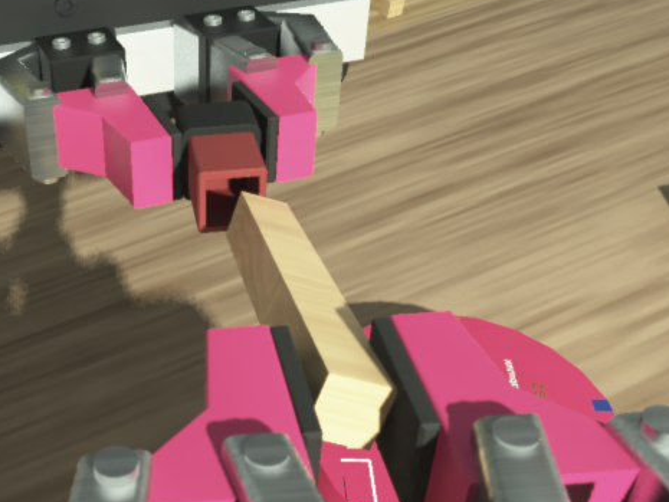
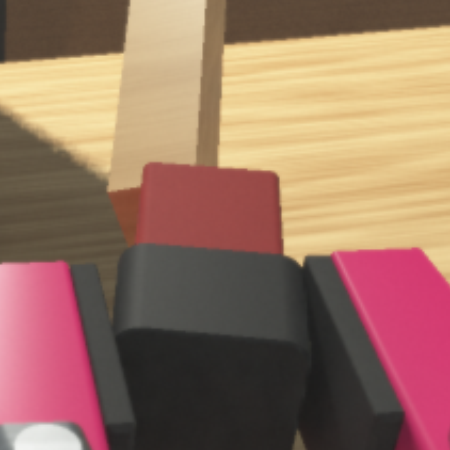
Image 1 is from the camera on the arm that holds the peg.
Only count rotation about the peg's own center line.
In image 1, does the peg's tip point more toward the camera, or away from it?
Away
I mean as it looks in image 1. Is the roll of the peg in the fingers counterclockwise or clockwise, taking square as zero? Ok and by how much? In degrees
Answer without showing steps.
19.3 degrees clockwise
